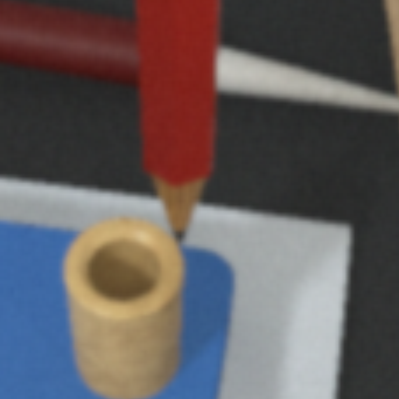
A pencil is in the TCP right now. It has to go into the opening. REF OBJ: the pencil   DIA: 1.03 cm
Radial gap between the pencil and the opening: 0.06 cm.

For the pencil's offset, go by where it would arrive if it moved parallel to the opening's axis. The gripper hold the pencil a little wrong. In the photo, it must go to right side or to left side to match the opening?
Left side
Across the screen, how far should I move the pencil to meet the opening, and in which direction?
8.5 mm to the left
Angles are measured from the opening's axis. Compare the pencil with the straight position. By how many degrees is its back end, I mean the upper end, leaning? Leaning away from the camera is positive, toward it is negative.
-2.4°
